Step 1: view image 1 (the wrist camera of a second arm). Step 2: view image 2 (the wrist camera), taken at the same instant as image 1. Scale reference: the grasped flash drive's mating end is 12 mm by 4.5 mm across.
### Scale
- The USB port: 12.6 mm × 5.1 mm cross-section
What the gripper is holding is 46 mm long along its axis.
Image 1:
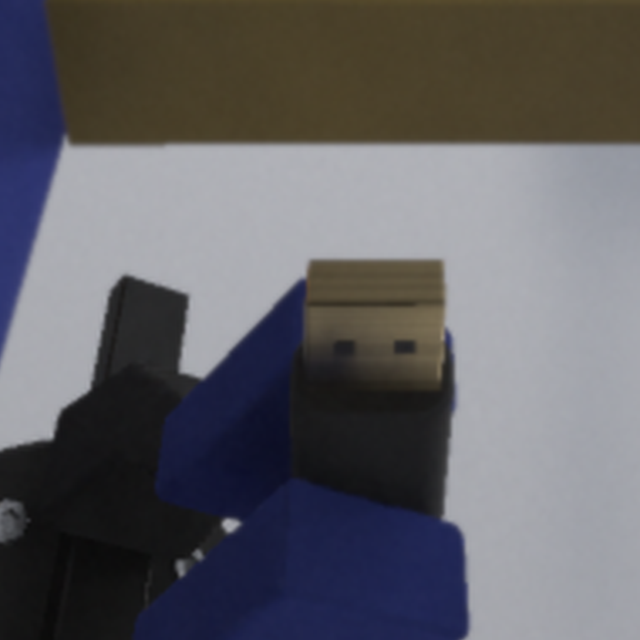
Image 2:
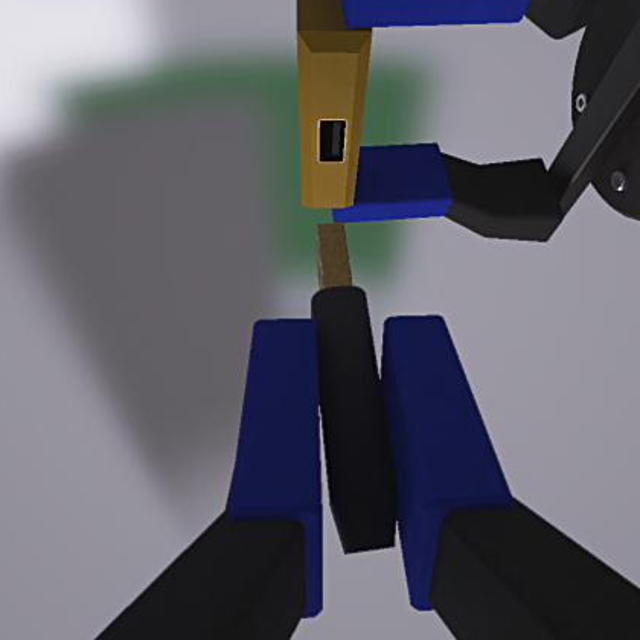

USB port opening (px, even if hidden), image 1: (423, 96)
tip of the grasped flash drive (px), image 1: (376, 280)
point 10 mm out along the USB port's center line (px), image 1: (418, 183)
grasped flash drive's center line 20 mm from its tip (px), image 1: (371, 423)
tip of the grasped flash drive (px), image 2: (329, 241)
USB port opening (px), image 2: (331, 141)
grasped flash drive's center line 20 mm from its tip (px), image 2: (343, 353)
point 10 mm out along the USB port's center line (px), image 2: (333, 181)
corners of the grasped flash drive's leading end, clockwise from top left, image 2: (316, 223), (343, 221), (340, 257), (315, 259)
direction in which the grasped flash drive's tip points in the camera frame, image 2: [-0.12, -0.85, 0.51]
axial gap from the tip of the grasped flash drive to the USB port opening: 25 mm
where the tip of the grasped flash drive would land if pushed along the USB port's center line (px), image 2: (324, 131)
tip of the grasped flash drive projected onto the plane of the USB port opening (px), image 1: (382, 80)
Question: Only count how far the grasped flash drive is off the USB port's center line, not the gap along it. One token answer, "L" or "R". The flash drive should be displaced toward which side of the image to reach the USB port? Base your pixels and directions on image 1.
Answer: R
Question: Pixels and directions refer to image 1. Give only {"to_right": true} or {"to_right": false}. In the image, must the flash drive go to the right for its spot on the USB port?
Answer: {"to_right": true}
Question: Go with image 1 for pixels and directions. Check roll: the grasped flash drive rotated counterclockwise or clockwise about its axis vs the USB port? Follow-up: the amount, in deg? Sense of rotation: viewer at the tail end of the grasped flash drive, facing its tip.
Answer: 0°
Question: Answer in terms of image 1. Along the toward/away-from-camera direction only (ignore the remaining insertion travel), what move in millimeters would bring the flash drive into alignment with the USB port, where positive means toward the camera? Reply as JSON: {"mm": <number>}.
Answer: {"mm": 1}
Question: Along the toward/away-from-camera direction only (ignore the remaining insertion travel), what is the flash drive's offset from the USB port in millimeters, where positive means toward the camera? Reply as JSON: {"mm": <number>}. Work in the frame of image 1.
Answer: {"mm": -1}
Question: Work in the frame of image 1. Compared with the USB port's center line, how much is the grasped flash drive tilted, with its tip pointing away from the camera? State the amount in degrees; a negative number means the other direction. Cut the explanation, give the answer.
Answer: 4
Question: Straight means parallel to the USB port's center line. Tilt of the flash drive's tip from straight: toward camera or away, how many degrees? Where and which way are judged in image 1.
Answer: Away, 4°
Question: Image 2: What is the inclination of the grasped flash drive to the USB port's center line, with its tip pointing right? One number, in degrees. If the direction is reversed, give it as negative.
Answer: -4
